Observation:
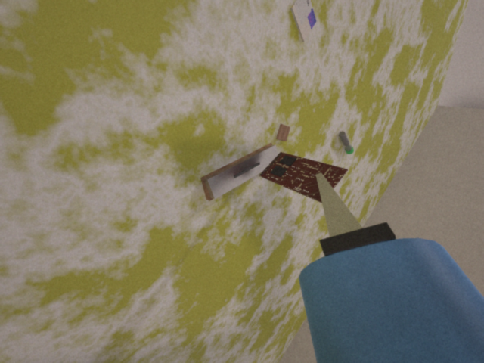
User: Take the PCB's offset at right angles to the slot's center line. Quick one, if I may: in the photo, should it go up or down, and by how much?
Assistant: Down, 7.4 mm
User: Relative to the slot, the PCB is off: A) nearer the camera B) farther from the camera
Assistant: B
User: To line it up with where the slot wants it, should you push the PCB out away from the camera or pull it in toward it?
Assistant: Pull in
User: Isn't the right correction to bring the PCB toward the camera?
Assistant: Yes
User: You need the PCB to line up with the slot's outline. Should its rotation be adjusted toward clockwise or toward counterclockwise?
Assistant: It should be adjusted toward clockwise.
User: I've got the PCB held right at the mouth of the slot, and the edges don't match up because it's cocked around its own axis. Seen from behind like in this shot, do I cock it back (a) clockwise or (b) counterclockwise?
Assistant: a
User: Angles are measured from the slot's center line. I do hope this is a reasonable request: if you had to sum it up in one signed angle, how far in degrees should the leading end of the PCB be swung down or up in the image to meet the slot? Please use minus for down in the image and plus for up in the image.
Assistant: -11°
